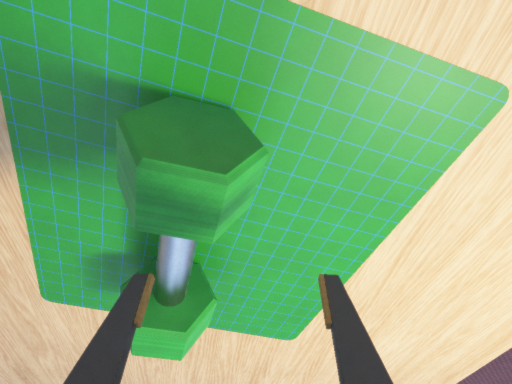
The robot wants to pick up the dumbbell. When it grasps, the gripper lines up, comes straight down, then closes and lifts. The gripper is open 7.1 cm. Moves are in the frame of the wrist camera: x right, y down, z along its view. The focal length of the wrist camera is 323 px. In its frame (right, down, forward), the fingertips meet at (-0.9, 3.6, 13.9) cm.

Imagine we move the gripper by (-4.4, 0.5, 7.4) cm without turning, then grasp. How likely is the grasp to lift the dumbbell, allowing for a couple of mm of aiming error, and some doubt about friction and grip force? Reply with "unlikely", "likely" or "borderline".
borderline
